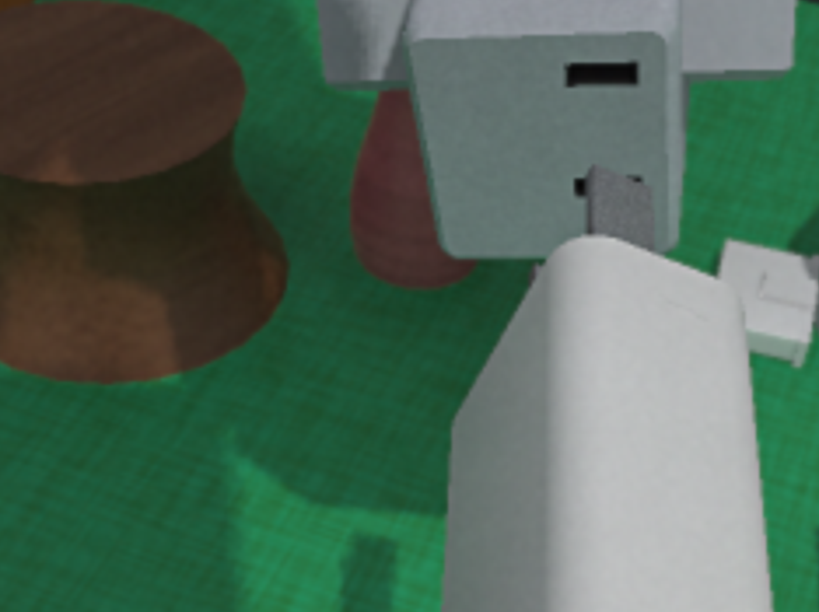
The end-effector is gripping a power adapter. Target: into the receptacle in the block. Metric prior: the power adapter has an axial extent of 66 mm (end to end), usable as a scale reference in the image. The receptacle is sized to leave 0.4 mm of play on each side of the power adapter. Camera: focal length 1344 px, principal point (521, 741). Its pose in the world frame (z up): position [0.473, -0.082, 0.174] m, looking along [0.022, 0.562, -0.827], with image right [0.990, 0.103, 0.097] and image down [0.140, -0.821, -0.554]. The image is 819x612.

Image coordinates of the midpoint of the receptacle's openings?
(605, 132)

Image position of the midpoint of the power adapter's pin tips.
(588, 229)

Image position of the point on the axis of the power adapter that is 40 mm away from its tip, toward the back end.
(592, 554)

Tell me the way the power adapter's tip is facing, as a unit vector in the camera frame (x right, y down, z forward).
[0.02, -0.87, 0.50]

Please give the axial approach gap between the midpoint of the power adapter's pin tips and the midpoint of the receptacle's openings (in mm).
12 mm

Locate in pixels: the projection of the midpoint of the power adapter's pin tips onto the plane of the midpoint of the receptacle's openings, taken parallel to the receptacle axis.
(598, 153)

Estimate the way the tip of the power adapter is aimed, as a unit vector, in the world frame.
[-0.09, 0.99, 0.07]

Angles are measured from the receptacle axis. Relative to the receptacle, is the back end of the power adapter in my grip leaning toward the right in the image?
Yes

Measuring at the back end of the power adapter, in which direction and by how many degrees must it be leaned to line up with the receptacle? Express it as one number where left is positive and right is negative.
+5°

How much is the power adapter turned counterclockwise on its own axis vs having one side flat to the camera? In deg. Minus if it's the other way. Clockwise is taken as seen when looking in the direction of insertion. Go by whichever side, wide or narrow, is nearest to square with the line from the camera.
-27

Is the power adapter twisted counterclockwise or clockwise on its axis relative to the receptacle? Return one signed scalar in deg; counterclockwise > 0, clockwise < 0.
-30

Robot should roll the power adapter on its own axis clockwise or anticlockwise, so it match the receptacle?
anticlockwise

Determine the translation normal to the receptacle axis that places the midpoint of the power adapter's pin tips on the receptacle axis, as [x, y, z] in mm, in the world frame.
[0.4, -0.2, 2.4]

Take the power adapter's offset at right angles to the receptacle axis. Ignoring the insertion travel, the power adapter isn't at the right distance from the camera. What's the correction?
Bring it closer to the camera.

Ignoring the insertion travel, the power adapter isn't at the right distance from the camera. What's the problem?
It's too far from the camera.

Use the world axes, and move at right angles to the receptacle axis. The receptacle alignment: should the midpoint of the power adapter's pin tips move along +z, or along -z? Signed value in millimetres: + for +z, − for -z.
+2
